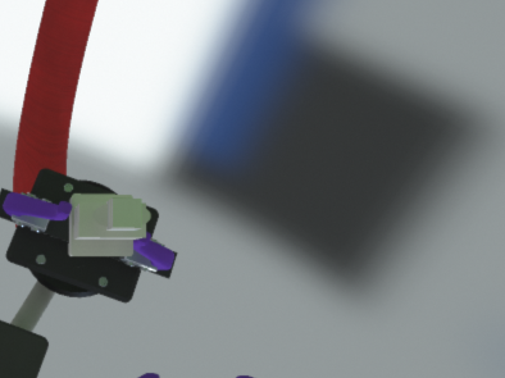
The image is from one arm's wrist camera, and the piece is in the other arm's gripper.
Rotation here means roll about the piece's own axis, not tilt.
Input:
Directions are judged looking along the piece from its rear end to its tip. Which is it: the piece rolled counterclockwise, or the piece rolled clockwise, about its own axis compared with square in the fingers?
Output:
Clockwise
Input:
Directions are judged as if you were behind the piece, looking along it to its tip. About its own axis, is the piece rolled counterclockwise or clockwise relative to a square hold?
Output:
Clockwise
